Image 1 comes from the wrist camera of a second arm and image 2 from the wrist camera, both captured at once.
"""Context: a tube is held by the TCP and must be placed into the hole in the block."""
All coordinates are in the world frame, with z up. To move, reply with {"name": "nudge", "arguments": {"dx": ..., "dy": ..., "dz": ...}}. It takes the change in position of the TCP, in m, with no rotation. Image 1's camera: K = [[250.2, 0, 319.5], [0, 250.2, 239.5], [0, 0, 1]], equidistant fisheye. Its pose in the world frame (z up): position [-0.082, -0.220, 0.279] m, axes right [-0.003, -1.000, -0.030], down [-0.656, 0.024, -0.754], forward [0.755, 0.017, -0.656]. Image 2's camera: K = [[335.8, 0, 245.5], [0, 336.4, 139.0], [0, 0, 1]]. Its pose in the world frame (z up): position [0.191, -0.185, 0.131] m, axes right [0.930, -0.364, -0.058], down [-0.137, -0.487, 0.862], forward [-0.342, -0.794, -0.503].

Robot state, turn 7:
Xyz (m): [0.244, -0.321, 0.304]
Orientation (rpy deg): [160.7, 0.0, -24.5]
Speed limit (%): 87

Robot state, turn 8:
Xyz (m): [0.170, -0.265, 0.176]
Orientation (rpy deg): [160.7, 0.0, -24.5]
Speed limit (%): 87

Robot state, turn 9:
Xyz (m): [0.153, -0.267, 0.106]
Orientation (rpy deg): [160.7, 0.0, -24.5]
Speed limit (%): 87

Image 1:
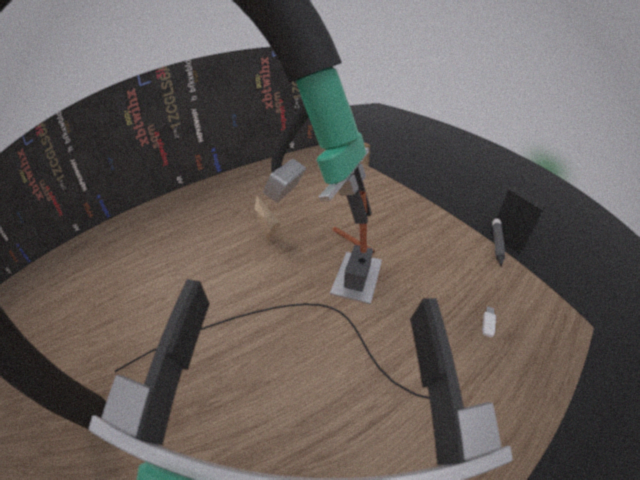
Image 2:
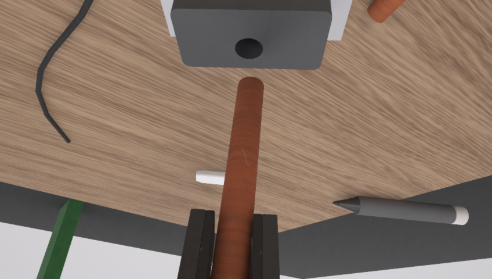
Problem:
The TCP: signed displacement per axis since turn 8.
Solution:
[-0.017, -0.002, -0.070]
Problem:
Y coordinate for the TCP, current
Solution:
-0.267
